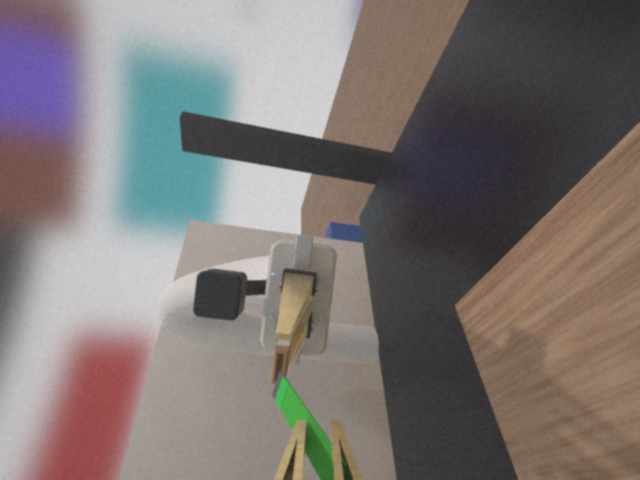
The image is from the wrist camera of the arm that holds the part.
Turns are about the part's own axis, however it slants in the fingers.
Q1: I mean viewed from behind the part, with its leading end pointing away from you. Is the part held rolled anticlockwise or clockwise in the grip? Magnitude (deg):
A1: 19 degrees clockwise
